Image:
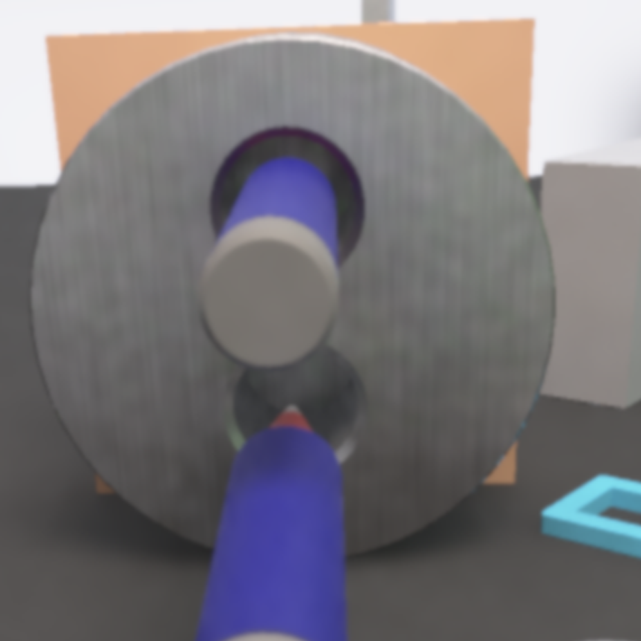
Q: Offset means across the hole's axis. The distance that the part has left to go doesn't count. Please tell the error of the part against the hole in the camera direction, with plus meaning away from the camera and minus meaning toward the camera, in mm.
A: -3.5 mm

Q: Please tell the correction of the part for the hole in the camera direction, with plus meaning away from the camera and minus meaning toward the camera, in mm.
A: +3.5 mm
